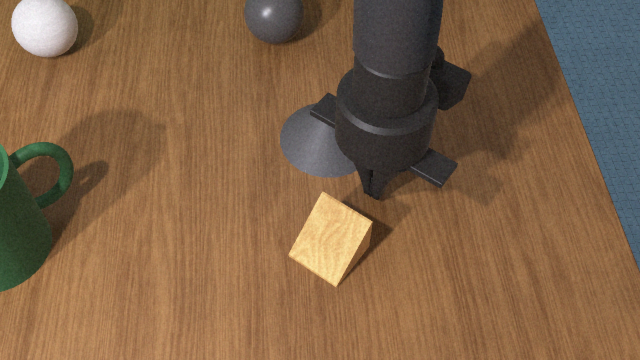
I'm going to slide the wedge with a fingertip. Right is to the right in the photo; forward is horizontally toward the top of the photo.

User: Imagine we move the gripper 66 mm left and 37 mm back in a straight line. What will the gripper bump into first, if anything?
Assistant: The wedge
